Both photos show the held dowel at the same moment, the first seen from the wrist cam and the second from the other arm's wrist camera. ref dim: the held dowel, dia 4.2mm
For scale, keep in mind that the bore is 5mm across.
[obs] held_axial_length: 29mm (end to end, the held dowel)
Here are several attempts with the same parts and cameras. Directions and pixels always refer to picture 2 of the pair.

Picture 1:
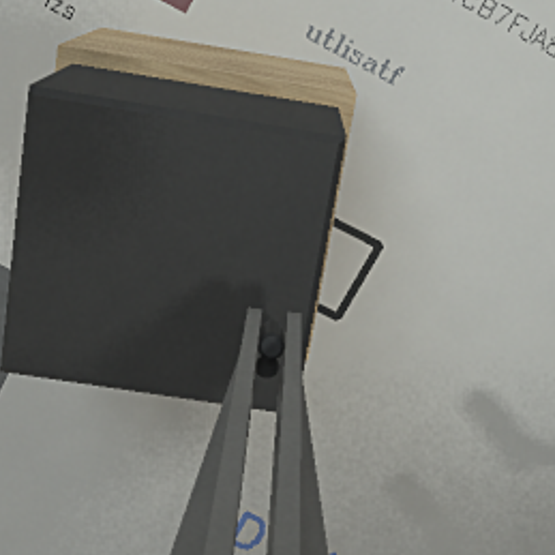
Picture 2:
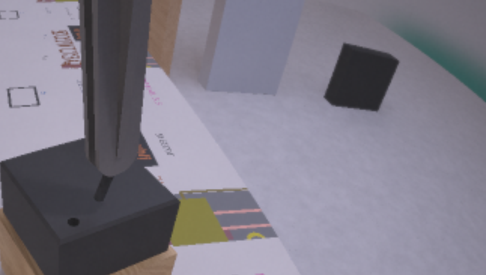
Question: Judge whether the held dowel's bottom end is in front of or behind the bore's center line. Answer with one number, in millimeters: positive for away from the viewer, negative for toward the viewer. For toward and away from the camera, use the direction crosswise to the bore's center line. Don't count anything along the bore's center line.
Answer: 6.4

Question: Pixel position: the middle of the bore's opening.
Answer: (73, 222)

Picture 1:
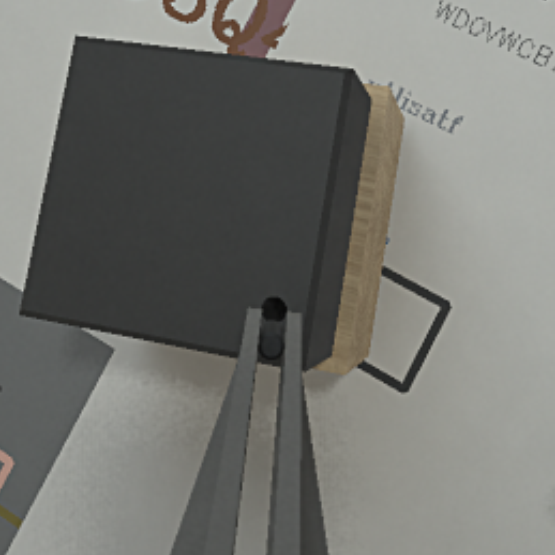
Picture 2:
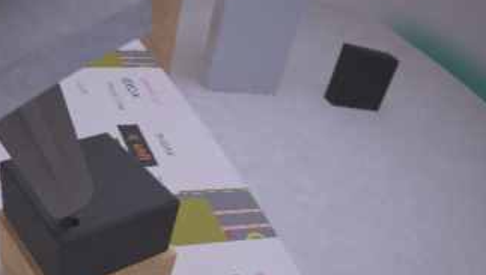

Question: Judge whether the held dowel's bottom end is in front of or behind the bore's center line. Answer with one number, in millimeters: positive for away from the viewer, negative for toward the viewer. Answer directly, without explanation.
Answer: -2.3

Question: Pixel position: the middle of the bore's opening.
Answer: (73, 222)

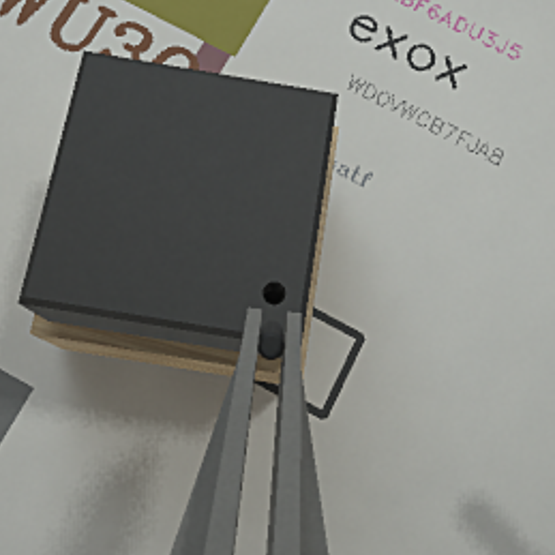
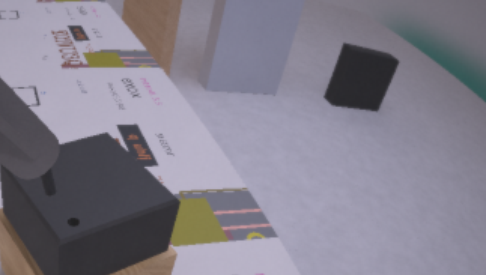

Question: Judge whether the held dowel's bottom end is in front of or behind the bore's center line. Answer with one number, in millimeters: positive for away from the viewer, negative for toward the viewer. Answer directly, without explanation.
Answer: -5.1

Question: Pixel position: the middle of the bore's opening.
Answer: (73, 222)

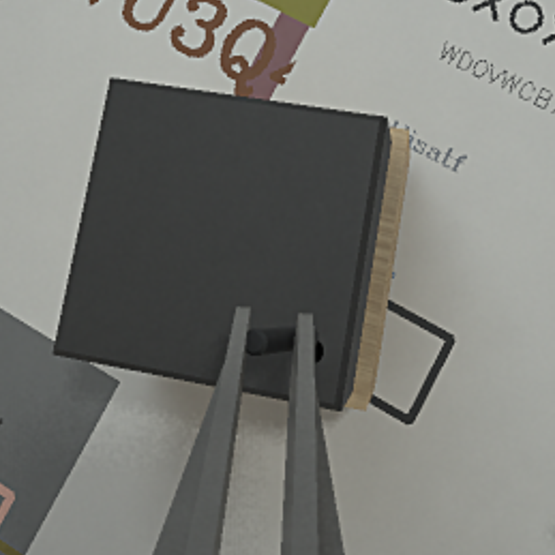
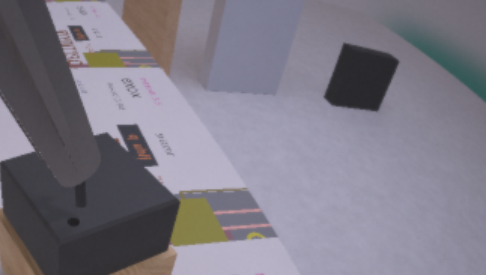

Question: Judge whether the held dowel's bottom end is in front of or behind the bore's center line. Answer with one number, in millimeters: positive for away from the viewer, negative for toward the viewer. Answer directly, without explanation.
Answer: 1.7

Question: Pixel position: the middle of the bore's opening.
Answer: (73, 222)

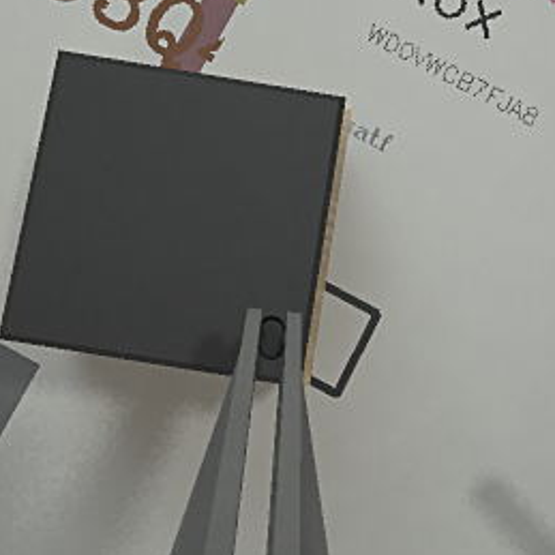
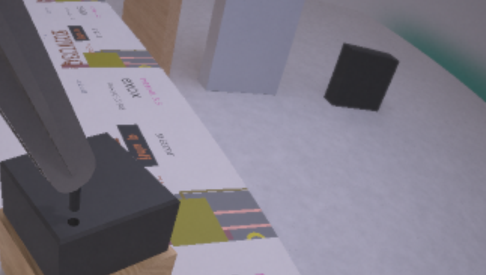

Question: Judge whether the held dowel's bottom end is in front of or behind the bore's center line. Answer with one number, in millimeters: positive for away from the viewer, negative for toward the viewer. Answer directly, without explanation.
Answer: 0.0

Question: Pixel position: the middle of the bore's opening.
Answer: (73, 222)
